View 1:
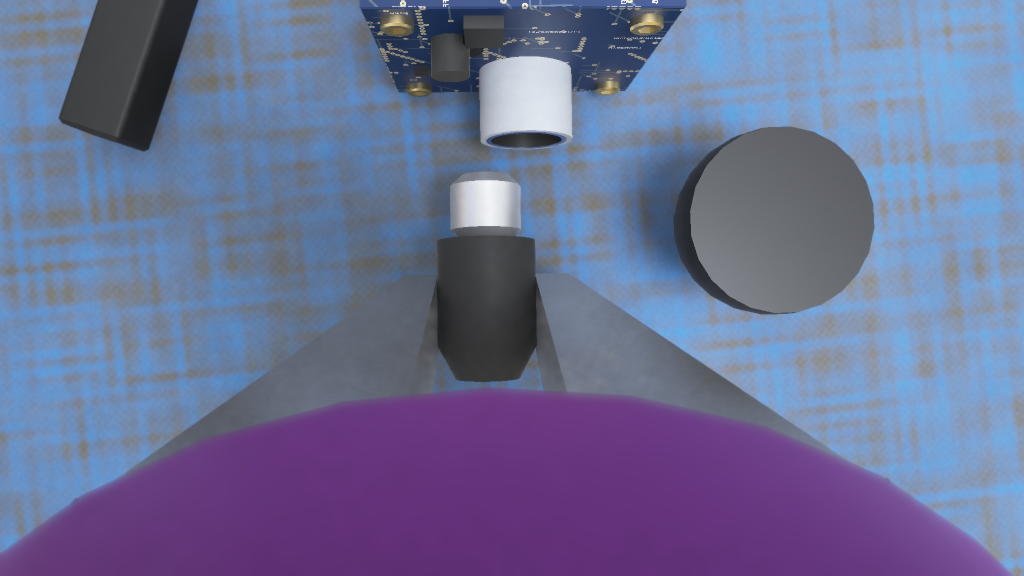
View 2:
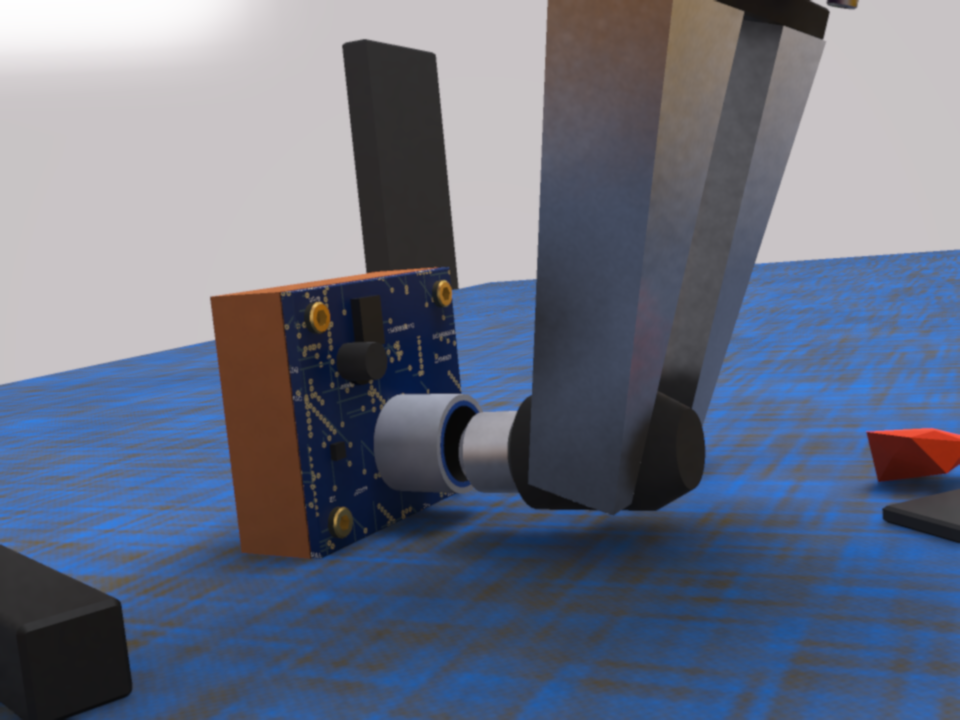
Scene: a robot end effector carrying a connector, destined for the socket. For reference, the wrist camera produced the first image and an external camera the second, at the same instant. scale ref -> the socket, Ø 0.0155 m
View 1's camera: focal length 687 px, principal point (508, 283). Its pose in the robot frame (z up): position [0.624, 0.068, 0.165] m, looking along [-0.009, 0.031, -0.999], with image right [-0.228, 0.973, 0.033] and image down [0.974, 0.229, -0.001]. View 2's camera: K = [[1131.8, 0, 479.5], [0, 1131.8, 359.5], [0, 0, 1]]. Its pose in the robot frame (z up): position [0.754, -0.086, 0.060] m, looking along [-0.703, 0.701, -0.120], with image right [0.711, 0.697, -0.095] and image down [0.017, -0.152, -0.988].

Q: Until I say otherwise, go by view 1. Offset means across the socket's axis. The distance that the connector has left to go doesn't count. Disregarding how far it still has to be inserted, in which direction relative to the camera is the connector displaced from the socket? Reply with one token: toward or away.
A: toward
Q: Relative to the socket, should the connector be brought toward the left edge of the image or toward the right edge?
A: It should be brought toward the right edge.
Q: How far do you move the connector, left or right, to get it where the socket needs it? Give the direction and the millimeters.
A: 9.1 mm right
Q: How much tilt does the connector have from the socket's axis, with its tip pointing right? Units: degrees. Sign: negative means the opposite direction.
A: 0
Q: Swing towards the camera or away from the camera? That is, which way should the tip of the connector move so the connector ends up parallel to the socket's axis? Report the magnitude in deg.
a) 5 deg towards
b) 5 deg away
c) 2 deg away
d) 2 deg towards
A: d
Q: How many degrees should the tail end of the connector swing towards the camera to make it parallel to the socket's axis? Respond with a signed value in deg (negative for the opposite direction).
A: -2
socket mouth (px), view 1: (526, 140)
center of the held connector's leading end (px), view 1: (485, 176)
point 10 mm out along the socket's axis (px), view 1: (527, 186)
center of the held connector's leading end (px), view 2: (473, 452)
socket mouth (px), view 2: (463, 443)
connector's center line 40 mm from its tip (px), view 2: (671, 449)
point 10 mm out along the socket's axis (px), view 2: (507, 444)
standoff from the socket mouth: 7.8 mm
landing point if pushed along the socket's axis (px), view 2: (439, 451)
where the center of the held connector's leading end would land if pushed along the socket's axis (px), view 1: (484, 140)
